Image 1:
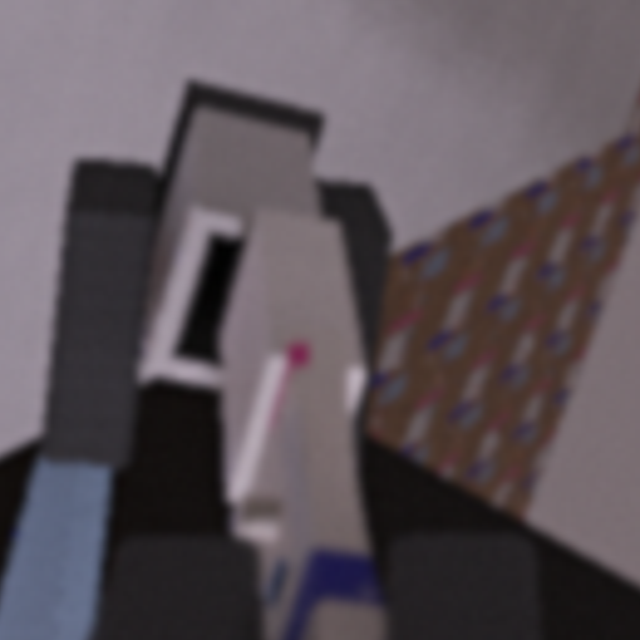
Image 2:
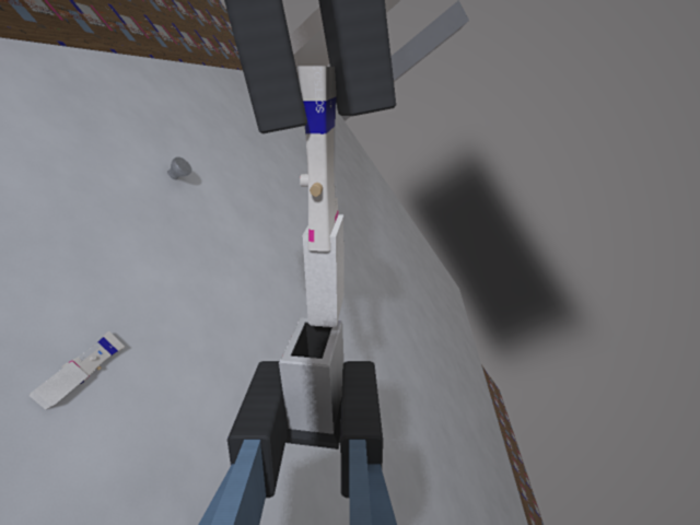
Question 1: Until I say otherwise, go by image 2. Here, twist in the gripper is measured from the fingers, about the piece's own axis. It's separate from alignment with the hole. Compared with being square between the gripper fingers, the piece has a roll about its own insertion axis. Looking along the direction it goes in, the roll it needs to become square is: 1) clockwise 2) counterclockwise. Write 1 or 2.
2

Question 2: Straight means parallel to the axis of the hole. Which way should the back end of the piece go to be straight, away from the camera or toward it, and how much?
Away from the camera, 2 degrees.

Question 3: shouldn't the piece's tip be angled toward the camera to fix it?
yes

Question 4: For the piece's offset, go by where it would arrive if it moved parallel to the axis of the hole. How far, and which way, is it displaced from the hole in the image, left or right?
4.2 mm right

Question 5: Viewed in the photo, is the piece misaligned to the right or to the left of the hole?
Right

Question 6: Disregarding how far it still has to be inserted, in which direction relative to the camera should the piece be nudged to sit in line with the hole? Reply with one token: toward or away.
toward
